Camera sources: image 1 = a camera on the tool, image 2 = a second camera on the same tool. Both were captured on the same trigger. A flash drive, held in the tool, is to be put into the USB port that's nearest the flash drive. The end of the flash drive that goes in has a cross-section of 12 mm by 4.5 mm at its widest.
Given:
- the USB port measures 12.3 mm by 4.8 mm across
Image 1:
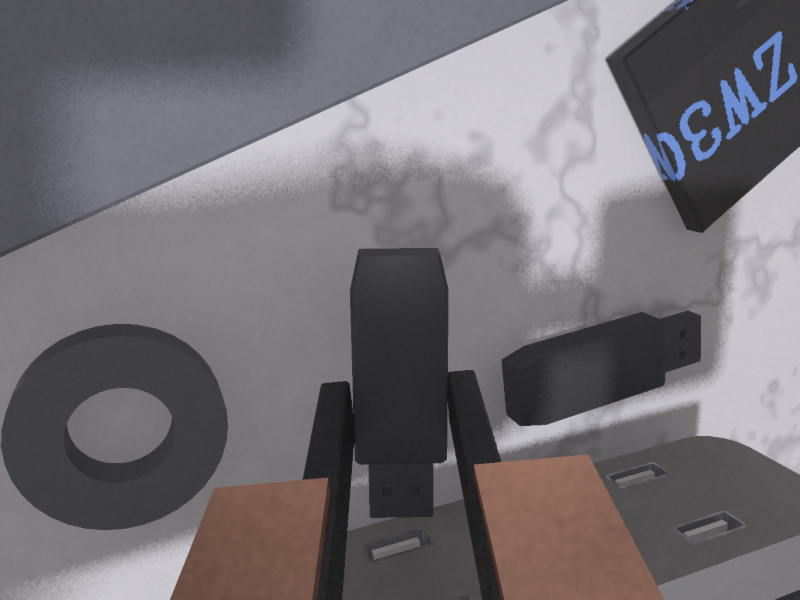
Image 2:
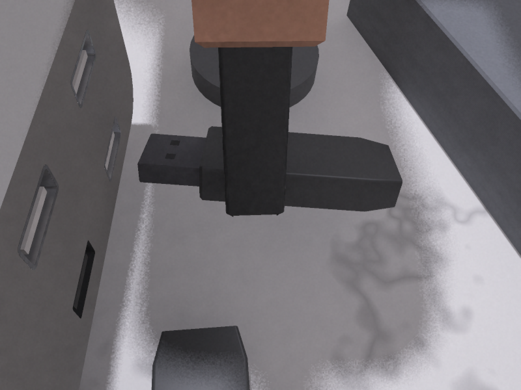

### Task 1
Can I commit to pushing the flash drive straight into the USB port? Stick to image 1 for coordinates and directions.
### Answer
Not yet. Swing the flash drive's back end 3° left and 2° to the near side, pivoting on its tip. Roll it 20° counterclockwise, as seen from its back end. Move the flash drive 1.1 mm left and 1.2 mm to the near side. Then guide it straight in.
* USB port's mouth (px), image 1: (397, 544)
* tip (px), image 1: (401, 511)
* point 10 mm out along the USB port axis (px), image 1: (394, 499)
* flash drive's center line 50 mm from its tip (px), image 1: (398, 254)
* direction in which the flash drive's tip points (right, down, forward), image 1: [0.01, 0.97, 0.26]
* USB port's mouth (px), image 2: (113, 148)
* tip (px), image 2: (145, 156)
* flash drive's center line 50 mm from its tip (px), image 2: (389, 174)
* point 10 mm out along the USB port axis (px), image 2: (162, 149)
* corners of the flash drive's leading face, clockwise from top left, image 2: (150, 132), (152, 151), (139, 182), (137, 163)
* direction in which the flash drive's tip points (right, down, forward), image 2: [-1.00, -0.07, -0.03]
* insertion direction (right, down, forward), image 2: [-1.00, -0.02, -0.04]
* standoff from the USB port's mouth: 6.5 mm
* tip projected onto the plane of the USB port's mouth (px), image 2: (112, 156)
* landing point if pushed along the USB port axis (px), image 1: (402, 540)
